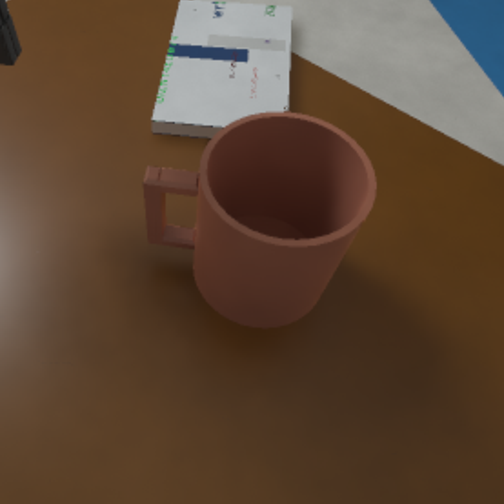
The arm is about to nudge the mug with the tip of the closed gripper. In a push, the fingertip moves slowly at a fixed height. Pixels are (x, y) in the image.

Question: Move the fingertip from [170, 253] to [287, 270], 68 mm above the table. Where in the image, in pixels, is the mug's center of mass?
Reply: [257, 232]

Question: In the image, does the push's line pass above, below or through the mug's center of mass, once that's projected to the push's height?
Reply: Below it

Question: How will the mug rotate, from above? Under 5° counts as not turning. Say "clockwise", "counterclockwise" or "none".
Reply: counterclockwise
